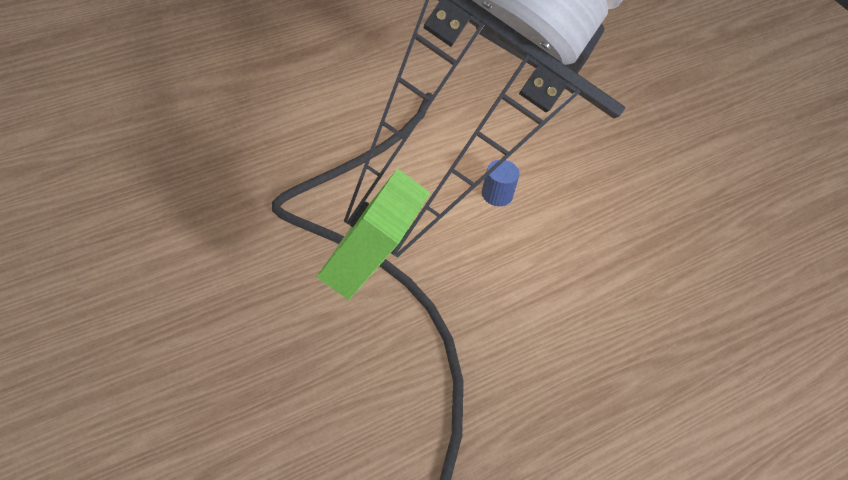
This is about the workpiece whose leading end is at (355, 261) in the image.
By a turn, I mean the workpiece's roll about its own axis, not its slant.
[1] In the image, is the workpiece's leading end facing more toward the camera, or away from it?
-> toward

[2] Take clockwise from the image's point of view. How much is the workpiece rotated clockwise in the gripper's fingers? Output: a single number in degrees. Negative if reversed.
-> 3
